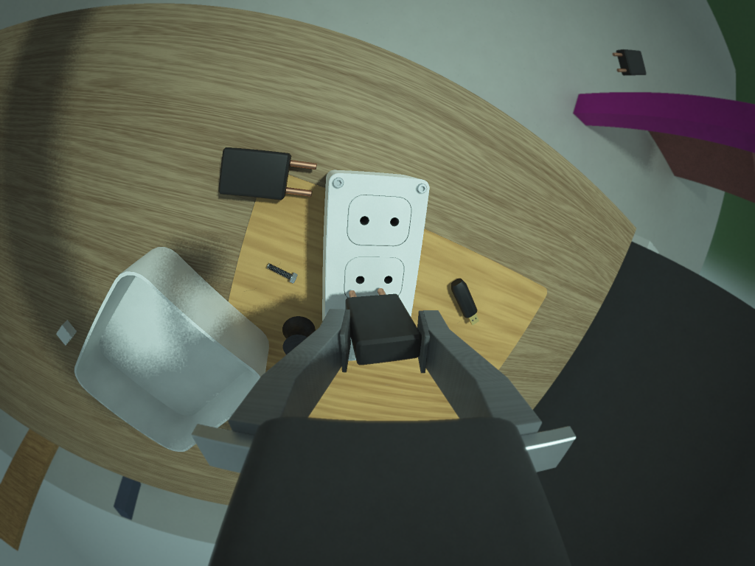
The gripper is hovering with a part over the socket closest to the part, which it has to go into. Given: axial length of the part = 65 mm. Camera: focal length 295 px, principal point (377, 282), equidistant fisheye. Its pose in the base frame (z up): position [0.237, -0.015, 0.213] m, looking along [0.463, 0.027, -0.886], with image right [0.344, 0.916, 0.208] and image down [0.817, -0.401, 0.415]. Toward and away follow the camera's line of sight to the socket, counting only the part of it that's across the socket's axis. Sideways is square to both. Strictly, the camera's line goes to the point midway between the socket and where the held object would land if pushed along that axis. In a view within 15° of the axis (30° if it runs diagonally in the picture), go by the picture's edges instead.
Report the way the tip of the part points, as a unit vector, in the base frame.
[0.00, 0.00, -1.00]

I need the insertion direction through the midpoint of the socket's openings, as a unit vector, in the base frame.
[0.00, 0.00, -1.00]

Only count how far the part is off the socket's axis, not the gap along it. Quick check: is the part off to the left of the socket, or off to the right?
It's off to the left.

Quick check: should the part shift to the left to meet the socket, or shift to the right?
It should shift to the right.

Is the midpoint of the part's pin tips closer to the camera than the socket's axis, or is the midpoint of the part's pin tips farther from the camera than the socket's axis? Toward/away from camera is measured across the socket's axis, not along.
farther

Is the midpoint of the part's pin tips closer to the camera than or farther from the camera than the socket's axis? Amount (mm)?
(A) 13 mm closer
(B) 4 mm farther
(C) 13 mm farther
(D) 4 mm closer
B

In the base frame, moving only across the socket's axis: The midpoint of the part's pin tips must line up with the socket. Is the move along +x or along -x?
-x

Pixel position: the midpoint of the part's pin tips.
(366, 291)

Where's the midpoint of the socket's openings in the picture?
(374, 279)

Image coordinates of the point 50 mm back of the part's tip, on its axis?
(383, 334)

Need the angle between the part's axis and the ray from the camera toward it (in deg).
28°

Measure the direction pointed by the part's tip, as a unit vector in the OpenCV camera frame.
[-0.21, -0.41, 0.89]

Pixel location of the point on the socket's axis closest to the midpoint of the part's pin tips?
(375, 281)

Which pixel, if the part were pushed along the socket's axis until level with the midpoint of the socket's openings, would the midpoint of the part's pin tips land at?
(365, 290)
